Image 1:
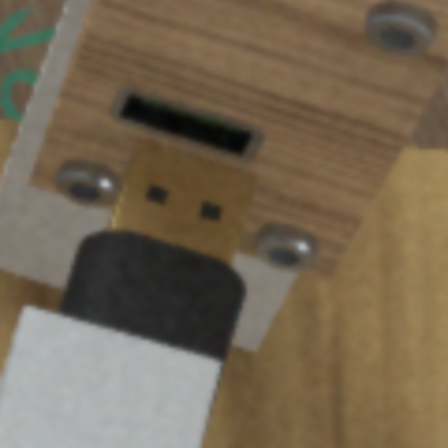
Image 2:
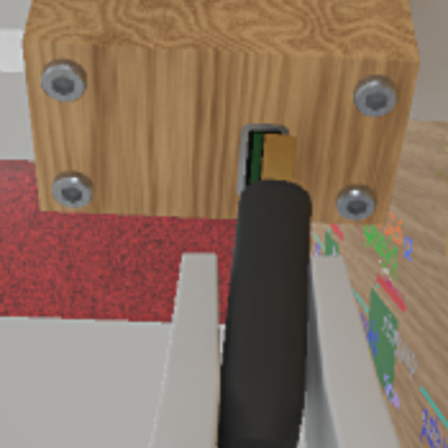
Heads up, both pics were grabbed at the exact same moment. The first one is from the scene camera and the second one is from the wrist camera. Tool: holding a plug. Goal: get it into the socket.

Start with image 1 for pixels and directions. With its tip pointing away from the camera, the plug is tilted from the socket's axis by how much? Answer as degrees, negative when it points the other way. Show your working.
Tip at (193, 167)
10 mm back along its center line: (167, 251)
If it were straight, that would be at (164, 254)
The difference has a component of 3.5 px toward the camera
At about 5.1 px/mm, that's 3.5 / 5.1 = 0.7 mm
Its tail end leans asin(0.7 / 10) = 4° that way, so its tip points away from the camera
So: 4

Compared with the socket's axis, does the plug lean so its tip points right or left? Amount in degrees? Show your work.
Tip at (193, 167)
10 mm back along its center line: (167, 251)
If it were straight, that would be at (164, 254)
The difference has a component of 1.5 px right
At about 10.67 px/mm, that's 1.5 / 10.67 = 0.1 mm
Its tail end leans asin(0.1 / 10) = 1° that way, so its tip points left
So: Left, 1 deg

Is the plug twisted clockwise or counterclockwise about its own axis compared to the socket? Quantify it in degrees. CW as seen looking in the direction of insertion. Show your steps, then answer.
Across its tip, its midline runs from (132, 148) to (253, 186)
Matched to the socket, that would run from (132, 148) to (253, 186)
So it's rolled about 0°
So: 0 deg

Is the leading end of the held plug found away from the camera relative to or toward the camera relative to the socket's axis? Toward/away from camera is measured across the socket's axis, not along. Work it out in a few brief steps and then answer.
Image 1: tip at (193, 167), socket at (186, 124)
Image 2: tip at (277, 165), socket at (262, 162)
Let g be the gap along the axis, d the offset away from image 1's camera, and s the offset to the right in image 1
s ≈ 1.9 mm
In image 1 it looks 3.7 mm out along the axis: 0.86 g + 0.51 d = 3.7
In image 2 it looks 2.2 mm across the axis (right is positive): 1.0 d + 0.03 s = 2.2
Solving: g = 3.0 mm, d = 2.1 mm
So: Away

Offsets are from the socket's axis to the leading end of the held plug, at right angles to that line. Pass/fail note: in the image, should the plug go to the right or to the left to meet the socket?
To the left

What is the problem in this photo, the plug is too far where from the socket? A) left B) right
B
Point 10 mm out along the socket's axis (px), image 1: (157, 211)
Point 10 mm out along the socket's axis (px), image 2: (263, 207)
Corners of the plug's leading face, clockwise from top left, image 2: (265, 132), (296, 135), (288, 197), (259, 195)
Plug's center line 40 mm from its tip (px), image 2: (261, 378)
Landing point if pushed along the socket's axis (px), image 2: (277, 152)
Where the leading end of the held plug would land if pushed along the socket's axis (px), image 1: (201, 141)

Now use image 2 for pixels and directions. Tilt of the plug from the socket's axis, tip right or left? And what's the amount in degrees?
Right, 4 deg

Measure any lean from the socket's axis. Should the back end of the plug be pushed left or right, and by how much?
Right, 4°
